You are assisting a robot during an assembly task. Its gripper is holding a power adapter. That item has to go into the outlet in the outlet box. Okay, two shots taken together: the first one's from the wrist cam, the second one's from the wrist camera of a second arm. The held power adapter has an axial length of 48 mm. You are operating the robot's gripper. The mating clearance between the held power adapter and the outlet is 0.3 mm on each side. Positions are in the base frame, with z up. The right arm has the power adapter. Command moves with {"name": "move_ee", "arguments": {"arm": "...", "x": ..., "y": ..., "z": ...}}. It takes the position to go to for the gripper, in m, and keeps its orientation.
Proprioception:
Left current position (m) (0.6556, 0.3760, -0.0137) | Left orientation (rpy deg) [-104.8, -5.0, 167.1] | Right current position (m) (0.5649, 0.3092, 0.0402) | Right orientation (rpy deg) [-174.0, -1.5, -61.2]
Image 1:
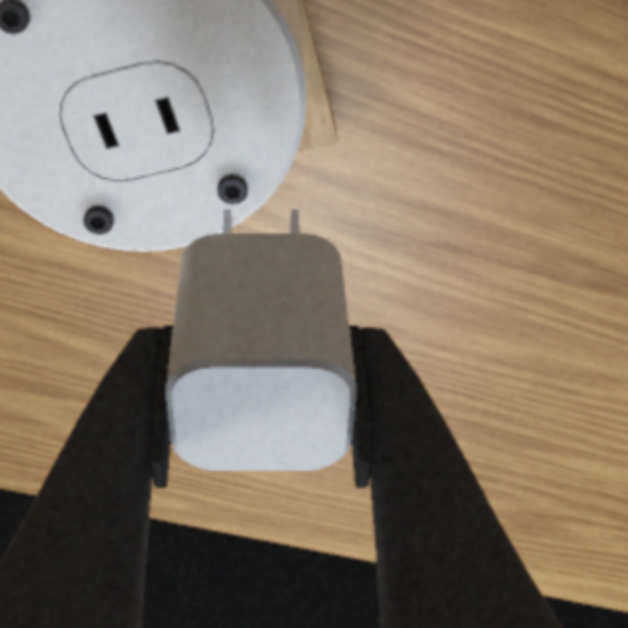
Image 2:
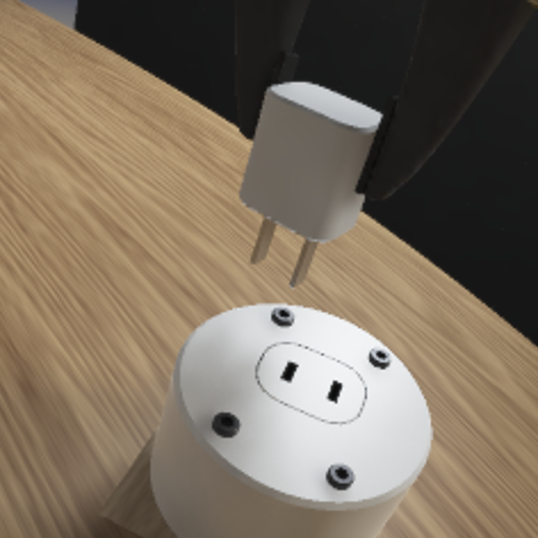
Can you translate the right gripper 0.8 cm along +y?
{"name": "move_ee", "arguments": {"arm": "right", "x": 0.5649, "y": 0.3172, "z": 0.0402}}
